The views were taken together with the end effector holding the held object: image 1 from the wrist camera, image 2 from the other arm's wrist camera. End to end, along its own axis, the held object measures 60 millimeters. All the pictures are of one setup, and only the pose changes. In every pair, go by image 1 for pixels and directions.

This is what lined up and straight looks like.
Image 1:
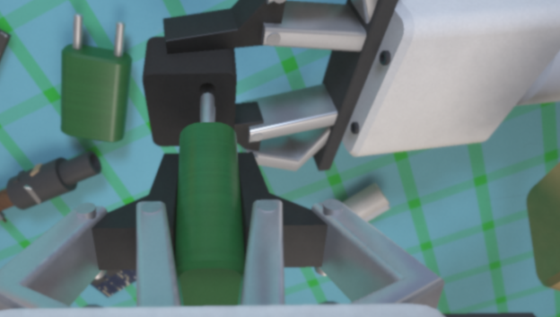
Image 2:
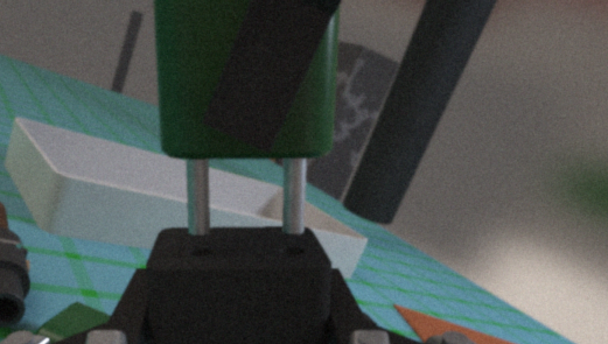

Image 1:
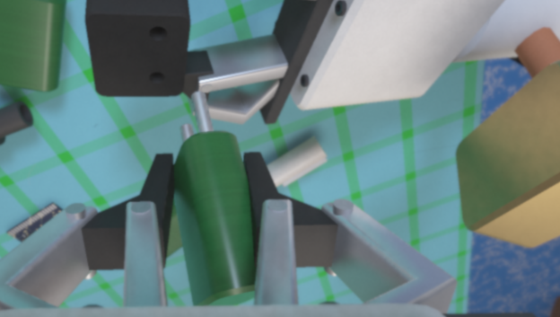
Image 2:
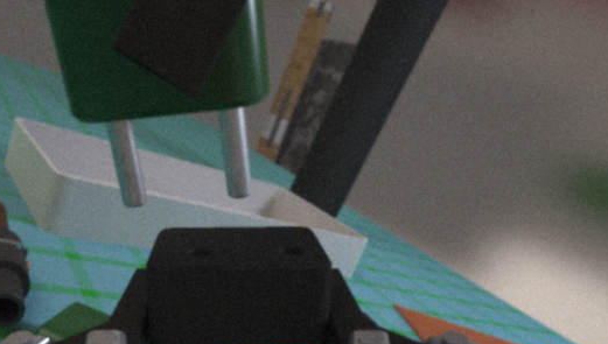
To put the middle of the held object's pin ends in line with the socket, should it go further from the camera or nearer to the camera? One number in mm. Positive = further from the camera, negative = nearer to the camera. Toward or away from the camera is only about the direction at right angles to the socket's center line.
-12.1
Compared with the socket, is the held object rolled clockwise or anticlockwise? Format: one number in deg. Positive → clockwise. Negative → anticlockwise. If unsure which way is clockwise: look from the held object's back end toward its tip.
6
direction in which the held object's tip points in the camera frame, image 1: [-0.20, -0.89, 0.41]
